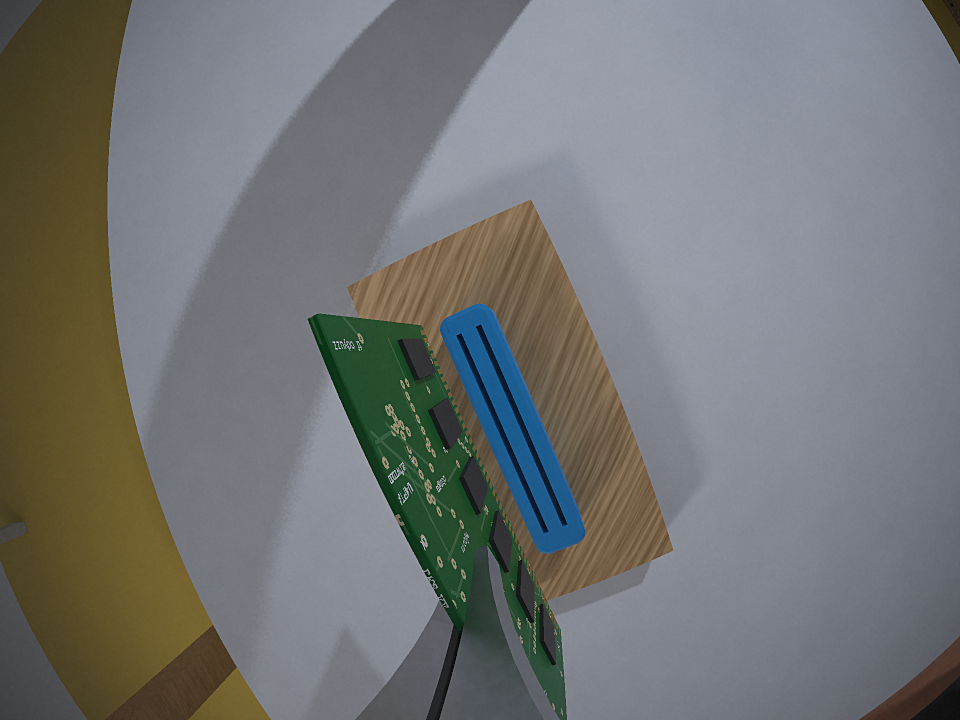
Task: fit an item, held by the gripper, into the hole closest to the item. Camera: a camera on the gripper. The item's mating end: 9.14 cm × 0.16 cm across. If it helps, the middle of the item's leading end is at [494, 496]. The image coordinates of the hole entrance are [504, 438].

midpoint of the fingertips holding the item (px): [476, 558]
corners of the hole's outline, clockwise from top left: [457, 339], [462, 336], [547, 528], [542, 530]
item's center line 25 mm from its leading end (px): [484, 540]
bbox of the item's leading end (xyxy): [419, 333, 558, 625]
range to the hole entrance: 17.7 cm
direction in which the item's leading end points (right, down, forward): [0.12, -0.07, 0.99]
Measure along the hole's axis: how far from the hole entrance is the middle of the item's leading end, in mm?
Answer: Unclear when looking along the axis: probably 61 to 80 mm. A look from the side would help.
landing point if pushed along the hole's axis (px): [507, 434]
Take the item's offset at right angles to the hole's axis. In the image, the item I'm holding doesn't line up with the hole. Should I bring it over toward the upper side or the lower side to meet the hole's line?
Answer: lower
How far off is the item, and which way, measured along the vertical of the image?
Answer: 1.5 mm toward the top
